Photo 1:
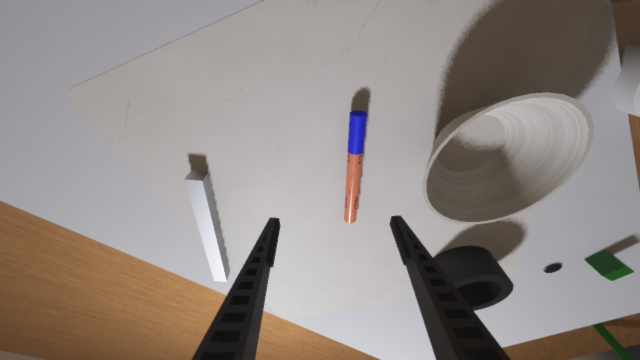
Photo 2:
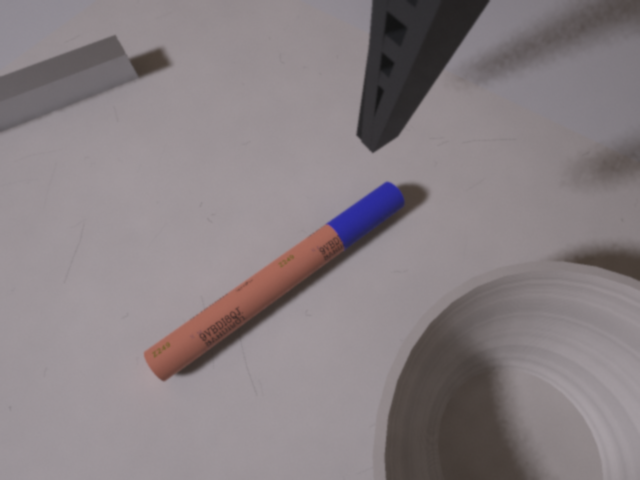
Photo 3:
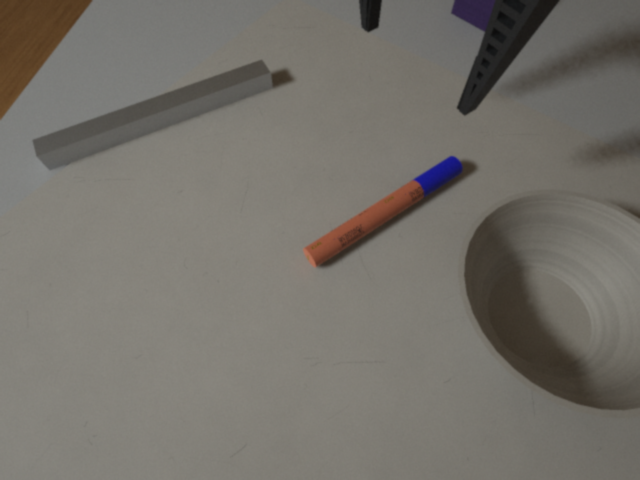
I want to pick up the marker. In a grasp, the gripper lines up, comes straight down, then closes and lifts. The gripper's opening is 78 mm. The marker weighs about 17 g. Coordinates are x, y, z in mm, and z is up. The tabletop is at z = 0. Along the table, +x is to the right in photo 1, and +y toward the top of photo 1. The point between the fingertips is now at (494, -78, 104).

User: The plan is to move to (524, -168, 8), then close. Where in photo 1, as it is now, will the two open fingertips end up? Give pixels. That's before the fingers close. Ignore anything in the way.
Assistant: (320, 215) and (381, 214)

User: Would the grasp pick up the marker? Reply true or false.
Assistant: true

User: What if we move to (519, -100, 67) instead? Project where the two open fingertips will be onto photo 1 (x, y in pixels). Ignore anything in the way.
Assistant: (316, 207) and (403, 206)

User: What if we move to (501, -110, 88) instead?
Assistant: (295, 234) and (387, 232)

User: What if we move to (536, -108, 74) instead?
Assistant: (335, 220) and (422, 218)

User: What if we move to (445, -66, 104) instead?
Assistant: (205, 209) and (321, 207)
